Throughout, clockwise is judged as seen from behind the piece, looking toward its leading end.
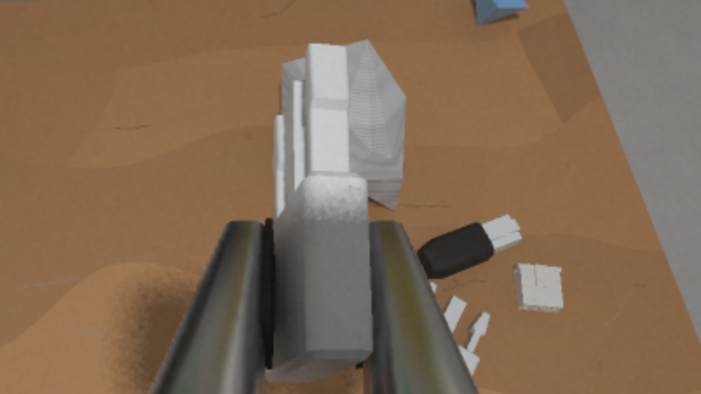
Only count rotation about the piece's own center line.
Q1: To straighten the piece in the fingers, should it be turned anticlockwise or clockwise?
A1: Anticlockwise
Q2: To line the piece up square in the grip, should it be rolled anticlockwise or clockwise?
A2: Anticlockwise
